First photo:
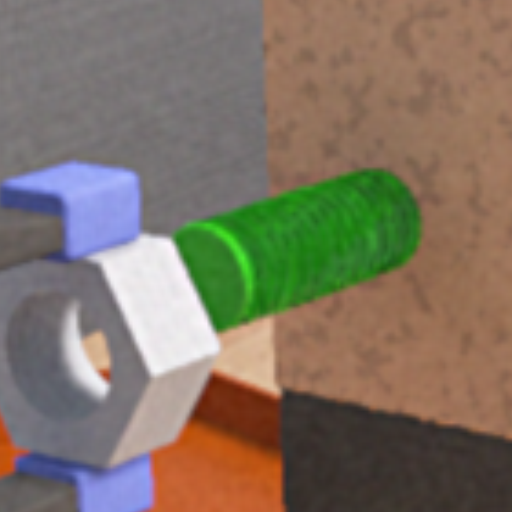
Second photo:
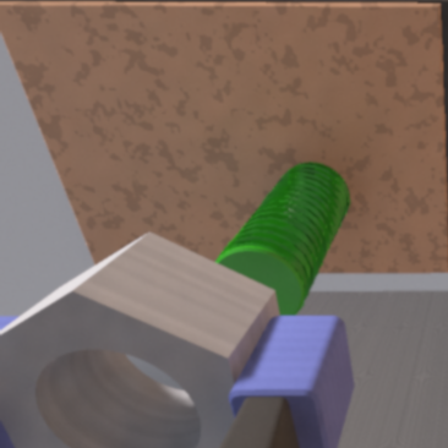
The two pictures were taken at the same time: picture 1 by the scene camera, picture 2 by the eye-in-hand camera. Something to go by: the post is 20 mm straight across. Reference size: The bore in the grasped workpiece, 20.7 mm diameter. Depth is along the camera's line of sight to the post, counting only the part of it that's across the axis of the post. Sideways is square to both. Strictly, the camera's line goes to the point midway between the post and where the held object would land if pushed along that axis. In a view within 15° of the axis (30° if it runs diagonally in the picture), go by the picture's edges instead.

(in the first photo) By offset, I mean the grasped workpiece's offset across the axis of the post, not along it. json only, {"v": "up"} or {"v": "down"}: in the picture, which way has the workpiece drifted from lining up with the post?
{"v": "down"}
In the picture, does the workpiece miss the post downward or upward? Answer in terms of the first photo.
It misses downward in the picture.
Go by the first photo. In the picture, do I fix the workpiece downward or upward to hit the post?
Fix it upward in the picture.
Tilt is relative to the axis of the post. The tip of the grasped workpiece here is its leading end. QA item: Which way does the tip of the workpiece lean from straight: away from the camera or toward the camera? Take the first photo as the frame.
The tip leans 3° away from the camera.
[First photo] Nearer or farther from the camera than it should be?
nearer
